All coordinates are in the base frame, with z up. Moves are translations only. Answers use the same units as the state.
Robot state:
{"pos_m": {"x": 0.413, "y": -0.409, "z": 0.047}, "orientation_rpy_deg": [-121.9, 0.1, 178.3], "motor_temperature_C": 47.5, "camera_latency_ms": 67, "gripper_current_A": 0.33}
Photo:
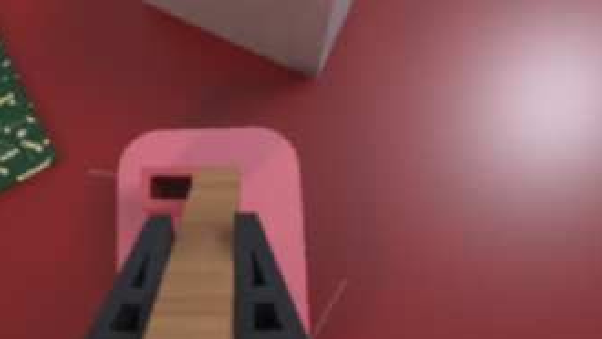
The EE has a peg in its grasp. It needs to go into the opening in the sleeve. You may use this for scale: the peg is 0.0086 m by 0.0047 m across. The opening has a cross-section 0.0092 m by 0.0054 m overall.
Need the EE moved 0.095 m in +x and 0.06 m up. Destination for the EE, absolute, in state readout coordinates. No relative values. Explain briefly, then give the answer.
Now at {"x": 0.413, "y": -0.409, "z": 0.047}
Move by {"x": 0.095, "y": 0.000, "z": 0.060}
x: 0.413 + 0.095 = 0.508
y: -0.409 + 0.000 = -0.409
z: 0.047 + 0.060 = 0.107
Answer: {"x": 0.508, "y": -0.409, "z": 0.107}

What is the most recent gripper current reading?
0.33 A
